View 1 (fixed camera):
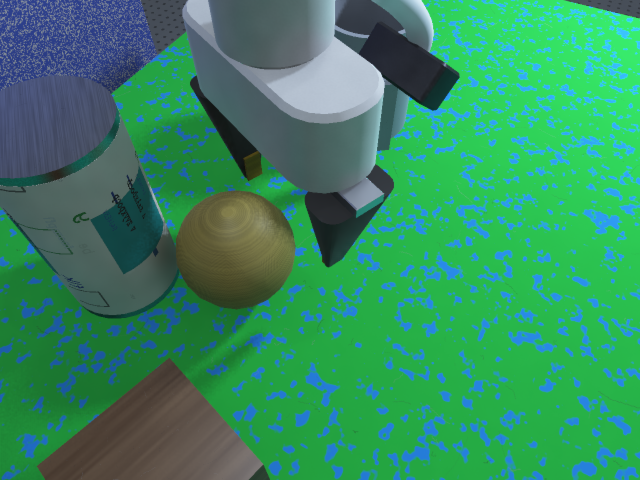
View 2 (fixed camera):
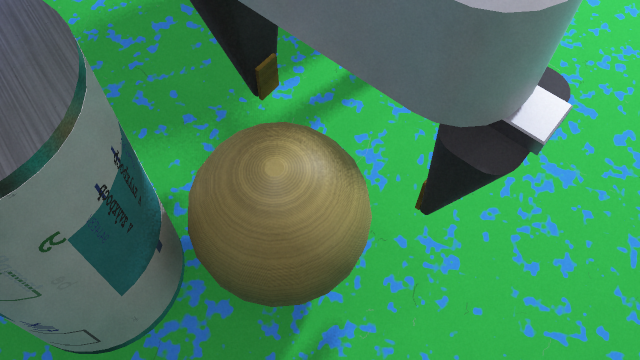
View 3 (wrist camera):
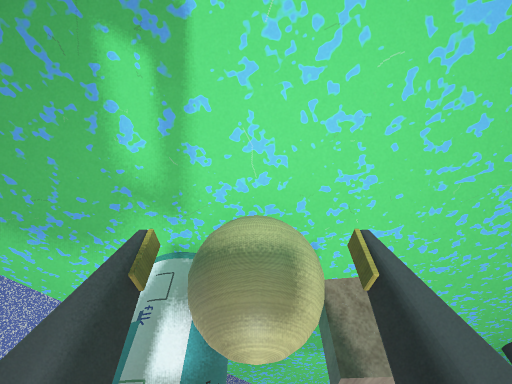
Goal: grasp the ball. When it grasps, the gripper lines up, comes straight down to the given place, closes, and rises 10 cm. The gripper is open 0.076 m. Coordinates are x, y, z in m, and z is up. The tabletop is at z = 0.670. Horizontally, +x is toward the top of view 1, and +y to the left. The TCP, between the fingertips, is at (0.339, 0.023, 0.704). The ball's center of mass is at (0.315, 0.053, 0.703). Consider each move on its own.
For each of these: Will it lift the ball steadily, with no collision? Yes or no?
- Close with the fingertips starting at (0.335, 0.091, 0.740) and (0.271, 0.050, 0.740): No
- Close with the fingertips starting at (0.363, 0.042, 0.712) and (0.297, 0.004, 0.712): No
